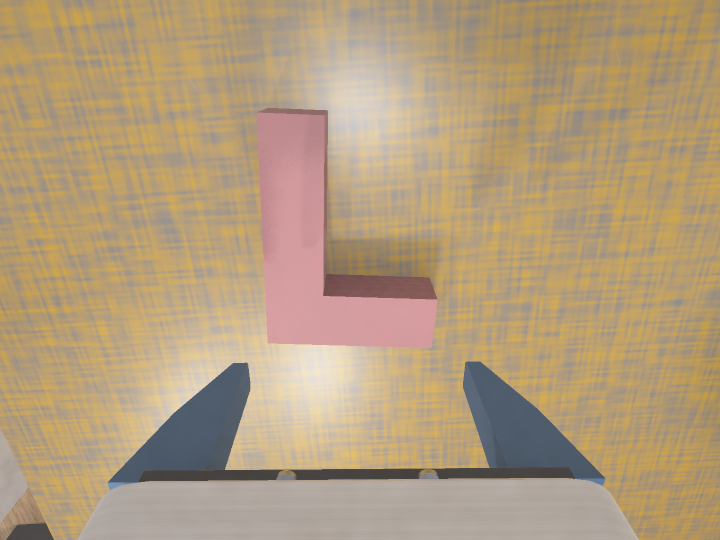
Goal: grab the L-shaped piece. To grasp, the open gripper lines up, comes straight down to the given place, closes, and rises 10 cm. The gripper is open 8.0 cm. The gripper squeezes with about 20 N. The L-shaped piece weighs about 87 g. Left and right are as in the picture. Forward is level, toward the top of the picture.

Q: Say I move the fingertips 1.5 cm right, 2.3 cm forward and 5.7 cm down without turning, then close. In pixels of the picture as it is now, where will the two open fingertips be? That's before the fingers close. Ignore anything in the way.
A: (303, 259) and (474, 258)

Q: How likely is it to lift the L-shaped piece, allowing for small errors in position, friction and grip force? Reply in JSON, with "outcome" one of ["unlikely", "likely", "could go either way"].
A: {"outcome": "unlikely"}

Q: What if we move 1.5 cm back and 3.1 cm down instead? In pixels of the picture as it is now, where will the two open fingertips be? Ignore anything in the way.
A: (267, 360) and (445, 358)
